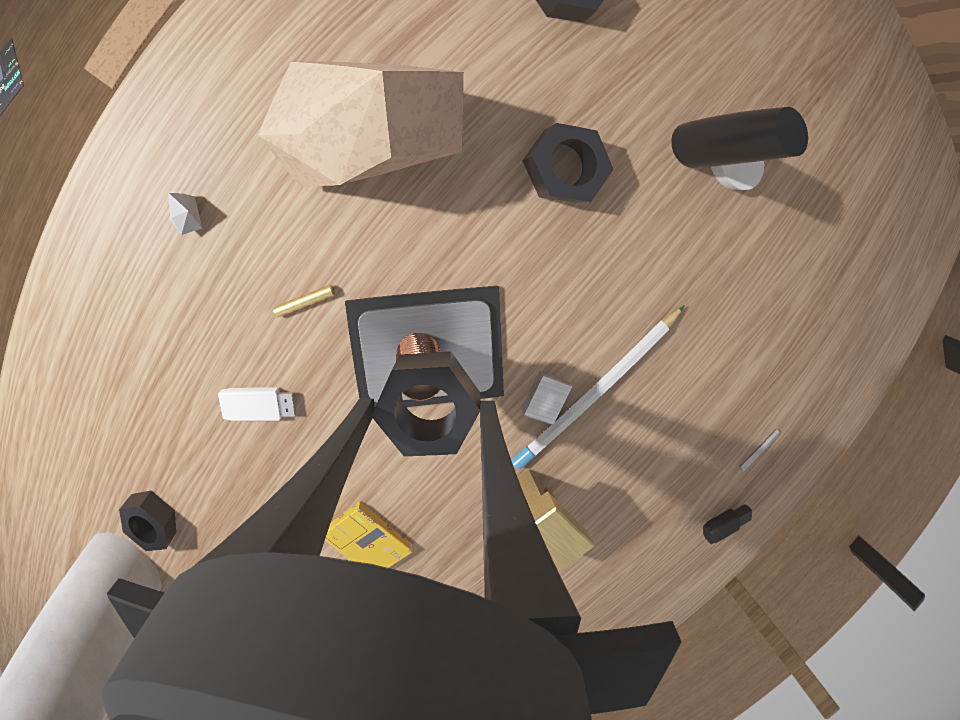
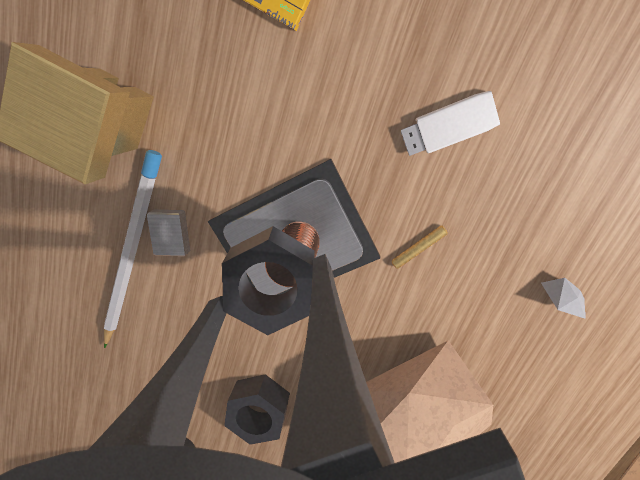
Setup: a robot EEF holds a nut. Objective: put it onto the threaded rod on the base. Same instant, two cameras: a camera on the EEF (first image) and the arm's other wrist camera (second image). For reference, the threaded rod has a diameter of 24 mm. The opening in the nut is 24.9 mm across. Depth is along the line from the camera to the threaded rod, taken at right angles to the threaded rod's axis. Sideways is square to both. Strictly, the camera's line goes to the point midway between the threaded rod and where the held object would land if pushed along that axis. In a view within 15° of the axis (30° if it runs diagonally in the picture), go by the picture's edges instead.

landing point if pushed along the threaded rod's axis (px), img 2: (277, 262)

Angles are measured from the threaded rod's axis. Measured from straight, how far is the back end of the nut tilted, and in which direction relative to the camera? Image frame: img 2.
5.7°, toward the camera

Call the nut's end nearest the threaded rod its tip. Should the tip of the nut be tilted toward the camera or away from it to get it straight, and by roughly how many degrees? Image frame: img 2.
Toward the camera, 5.7°
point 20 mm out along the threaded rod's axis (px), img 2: (278, 285)
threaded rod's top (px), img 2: (287, 266)
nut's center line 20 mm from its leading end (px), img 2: (268, 289)
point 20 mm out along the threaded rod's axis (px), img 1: (421, 395)
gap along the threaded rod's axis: 0.010 m
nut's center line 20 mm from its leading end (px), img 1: (425, 413)
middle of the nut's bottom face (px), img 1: (429, 394)
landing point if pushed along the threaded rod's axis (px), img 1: (428, 385)
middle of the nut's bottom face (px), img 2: (272, 271)

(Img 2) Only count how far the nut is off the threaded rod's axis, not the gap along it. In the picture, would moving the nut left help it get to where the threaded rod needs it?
No

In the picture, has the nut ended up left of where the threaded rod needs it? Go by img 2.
Yes
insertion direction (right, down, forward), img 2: [0.12, -0.35, 0.93]

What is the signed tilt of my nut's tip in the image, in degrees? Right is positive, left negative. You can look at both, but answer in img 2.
-5.7°

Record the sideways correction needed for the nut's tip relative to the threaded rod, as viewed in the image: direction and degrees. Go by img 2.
Right, 5.7°
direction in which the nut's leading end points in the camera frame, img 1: [-0.01, -0.31, 0.95]
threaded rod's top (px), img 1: (420, 378)

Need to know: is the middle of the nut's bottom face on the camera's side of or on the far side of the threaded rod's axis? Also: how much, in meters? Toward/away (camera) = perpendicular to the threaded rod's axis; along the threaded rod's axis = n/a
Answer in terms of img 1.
far side, 0.004 m

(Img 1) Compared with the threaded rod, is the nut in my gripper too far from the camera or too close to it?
It's too far from the camera.
